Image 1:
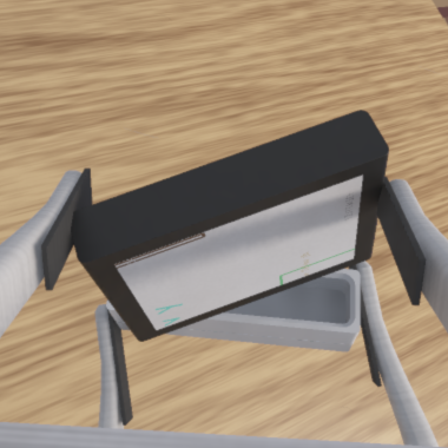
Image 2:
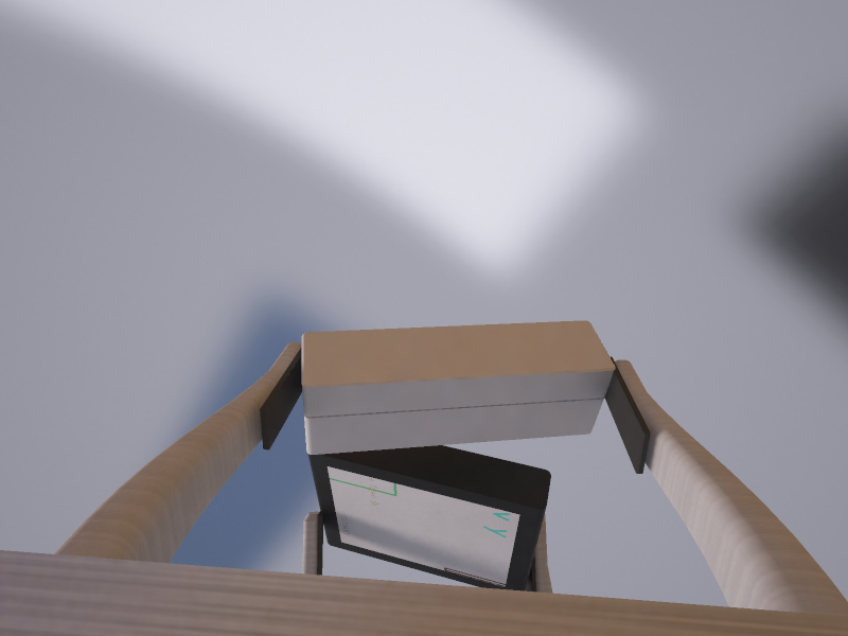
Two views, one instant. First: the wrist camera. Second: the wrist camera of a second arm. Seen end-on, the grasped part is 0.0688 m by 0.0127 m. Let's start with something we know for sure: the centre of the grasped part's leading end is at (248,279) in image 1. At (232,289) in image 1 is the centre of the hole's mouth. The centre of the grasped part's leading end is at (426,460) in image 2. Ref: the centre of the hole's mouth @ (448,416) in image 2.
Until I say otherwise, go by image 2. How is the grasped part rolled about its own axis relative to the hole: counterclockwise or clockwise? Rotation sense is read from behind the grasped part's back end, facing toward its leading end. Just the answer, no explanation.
counterclockwise

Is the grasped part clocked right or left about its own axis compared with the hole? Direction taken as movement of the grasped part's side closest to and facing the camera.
left

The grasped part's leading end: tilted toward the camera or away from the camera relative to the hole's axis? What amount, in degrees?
toward, 4 degrees

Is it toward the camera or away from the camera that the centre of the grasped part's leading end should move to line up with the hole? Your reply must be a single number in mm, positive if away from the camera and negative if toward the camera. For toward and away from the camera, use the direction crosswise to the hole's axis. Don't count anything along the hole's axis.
+3.2

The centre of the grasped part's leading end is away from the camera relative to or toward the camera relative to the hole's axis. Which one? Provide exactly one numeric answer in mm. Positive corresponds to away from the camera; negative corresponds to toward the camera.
-3.2

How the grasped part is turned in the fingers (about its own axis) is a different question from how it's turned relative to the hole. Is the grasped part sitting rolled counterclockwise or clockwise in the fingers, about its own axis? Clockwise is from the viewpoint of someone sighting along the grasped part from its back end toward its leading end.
counterclockwise
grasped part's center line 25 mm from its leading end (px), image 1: (240,242)
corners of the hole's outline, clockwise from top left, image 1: (123,258), (350,278), (350,323), (115,301)
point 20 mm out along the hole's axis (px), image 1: (230,267)
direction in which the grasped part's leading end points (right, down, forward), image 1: [0.16, 0.54, 0.83]
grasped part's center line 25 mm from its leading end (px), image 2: (426,507)
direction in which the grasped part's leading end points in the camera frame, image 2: [0.00, -0.74, -0.68]
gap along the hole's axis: 16.2 mm
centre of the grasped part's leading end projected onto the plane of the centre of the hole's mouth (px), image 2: (431,422)
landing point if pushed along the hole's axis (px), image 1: (249,297)

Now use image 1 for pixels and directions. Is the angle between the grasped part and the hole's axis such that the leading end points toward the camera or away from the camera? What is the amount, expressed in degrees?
toward, 3 degrees
